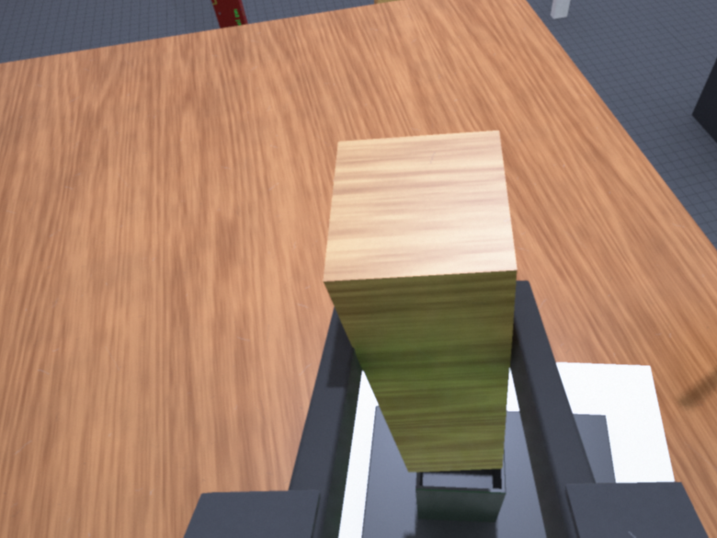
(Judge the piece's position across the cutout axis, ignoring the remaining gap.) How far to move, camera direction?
5 mm away from the camera.
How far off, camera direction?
5 mm too close to the camera.
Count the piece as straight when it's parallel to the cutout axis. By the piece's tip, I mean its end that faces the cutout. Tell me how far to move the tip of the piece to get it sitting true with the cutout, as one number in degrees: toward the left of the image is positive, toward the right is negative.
4°
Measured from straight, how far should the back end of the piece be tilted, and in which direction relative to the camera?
3°, away from the camera
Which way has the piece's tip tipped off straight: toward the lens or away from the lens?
Away from the lens, by 3°.
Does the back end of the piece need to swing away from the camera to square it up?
Yes
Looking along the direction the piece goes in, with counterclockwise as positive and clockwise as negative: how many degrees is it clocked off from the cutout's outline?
4°
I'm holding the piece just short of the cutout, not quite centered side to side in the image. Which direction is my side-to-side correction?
Rightward.
